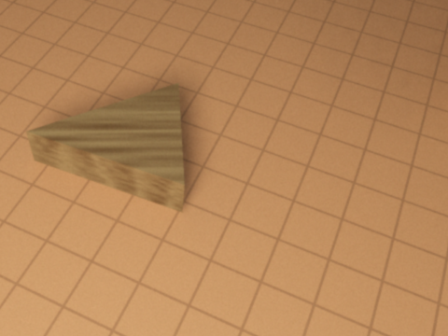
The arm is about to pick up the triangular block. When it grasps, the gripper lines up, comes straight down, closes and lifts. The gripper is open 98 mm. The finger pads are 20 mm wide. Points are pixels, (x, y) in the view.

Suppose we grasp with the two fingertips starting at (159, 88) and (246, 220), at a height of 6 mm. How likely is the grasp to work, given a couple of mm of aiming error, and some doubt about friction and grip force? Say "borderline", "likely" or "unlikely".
borderline
